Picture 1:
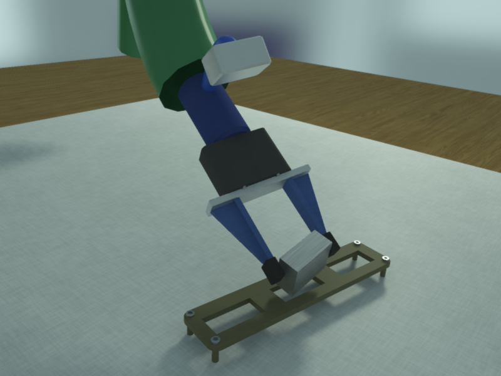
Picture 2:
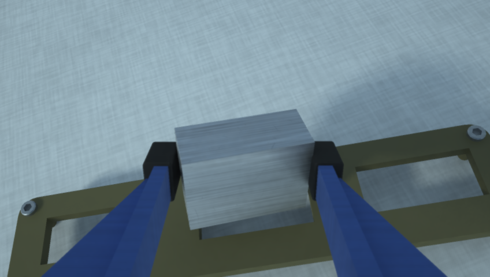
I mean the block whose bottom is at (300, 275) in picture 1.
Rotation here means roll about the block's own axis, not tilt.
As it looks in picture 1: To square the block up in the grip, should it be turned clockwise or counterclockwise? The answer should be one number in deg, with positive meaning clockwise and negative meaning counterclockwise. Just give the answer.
14
